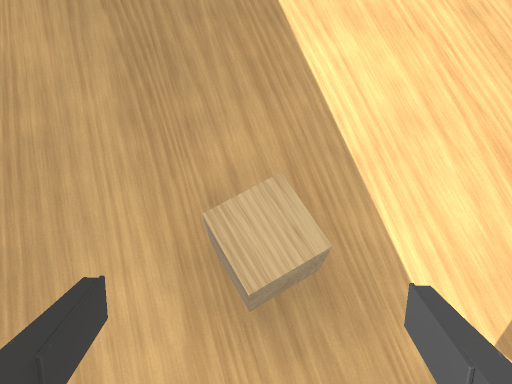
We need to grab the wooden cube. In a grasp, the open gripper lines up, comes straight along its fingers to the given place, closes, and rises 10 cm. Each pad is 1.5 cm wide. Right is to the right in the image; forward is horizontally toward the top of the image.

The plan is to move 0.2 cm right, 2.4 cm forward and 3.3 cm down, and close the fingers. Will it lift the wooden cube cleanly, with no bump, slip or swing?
Yes.

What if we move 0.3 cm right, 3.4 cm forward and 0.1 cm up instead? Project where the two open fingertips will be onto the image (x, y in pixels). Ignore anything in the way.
[128, 194] and [400, 201]

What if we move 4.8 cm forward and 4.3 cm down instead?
[152, 206] and [358, 211]
